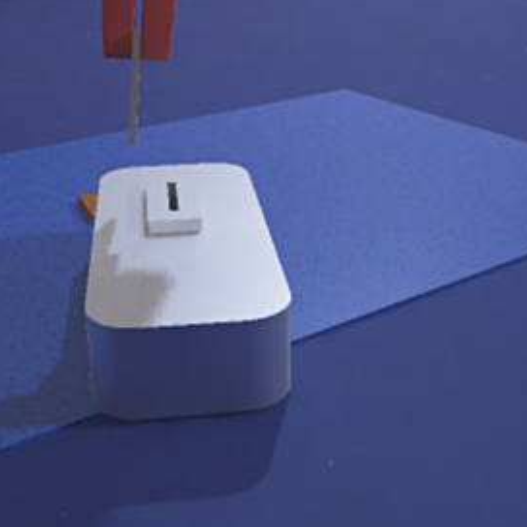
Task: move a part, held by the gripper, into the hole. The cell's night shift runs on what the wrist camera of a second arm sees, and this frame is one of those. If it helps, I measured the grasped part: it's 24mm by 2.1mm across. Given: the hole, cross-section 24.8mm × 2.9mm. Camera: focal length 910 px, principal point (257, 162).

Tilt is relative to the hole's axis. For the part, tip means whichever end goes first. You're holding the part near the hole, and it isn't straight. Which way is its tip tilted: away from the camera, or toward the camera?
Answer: toward
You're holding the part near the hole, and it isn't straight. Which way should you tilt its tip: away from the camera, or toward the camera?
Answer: away
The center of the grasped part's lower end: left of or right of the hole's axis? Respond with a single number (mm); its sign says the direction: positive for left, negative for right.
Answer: 11
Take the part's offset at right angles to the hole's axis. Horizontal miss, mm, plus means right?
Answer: -11 mm
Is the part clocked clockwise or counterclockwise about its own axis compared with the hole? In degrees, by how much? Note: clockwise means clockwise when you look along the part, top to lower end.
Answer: 0 degrees
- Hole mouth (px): (172, 196)
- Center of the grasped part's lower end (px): (132, 145)
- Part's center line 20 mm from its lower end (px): (135, 76)
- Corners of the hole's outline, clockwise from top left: (166, 182), (176, 182), (179, 210), (169, 211)
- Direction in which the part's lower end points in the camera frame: [-0.05, 1.00, 0.01]
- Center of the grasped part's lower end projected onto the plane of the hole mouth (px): (135, 198)
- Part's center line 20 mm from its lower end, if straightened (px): (128, 77)
